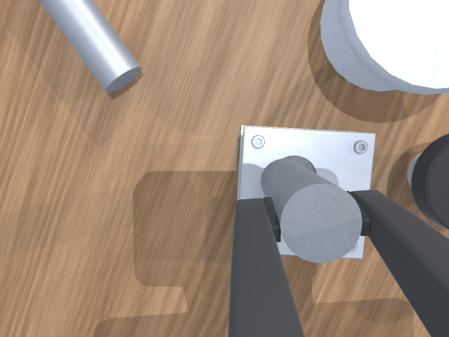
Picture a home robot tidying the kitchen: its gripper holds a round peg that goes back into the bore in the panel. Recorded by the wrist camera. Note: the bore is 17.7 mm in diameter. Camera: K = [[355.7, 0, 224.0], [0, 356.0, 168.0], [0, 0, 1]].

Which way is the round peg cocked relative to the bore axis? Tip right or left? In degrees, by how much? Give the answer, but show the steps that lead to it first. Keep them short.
Tip at [283, 181]
50 mm back along its center line: [311, 213]
If it were straight, that would be at [318, 216]
The difference has a component of 7.0 px left
At about 4.27 px/mm, that's 7.0 / 4.27 = 1.6 mm
Its rear end leans asin(1.6 / 50) = 2° that way, so its tip points right
Answer: 2° right
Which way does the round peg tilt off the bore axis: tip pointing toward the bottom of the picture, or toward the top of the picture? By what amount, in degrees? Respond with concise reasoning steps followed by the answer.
Tip at [283, 181]
50 mm back along its center line: [311, 213]
If it were straight, that would be at [318, 216]
The difference has a component of 2.9 px toward the top of the picture
At about 4.17 px/mm, that's 2.9 / 4.17 = 0.7 mm
Its rear end leans asin(0.7 / 50) = 1° that way, so its tip points toward the bottom of the picture
Answer: 1° down
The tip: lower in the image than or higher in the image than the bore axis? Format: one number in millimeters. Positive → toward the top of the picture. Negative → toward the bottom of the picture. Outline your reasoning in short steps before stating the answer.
Tip at [283, 181], bore at [293, 178]
Gap along the axis ≈ 0.5 mm
Pushed straight in, it lands at [283, 181]
Its miss has a component of 2.1 px toward the bottom of the picture
Scale that way ≈ 2.64 px/mm
Offset = 2.1 / 2.64 = 0.8 mm
Answer: -0.8
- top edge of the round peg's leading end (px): [283, 158]
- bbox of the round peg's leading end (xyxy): [260, 158, 306, 203]
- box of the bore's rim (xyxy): [270, 155, 317, 201]
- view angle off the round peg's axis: 11°
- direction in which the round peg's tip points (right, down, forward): [0.03, -0.11, 0.99]
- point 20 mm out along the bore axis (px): [305, 188]
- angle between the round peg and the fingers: 16°
